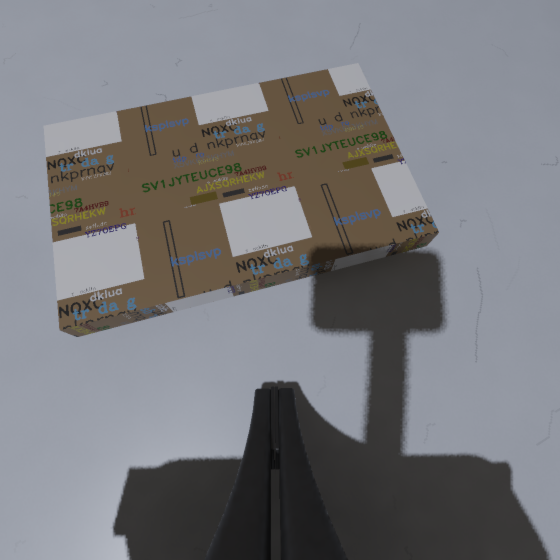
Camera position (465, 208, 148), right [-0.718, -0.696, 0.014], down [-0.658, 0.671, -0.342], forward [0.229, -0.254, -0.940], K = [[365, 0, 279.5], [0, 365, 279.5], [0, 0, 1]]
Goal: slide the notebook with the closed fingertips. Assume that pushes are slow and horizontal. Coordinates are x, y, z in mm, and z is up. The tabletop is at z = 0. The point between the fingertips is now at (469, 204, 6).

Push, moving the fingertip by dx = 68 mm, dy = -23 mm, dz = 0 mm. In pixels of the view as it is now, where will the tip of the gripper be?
(198, 240)

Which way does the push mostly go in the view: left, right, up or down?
up

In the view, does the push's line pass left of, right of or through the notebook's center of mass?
Left of it

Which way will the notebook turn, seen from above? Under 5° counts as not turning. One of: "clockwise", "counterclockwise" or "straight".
clockwise
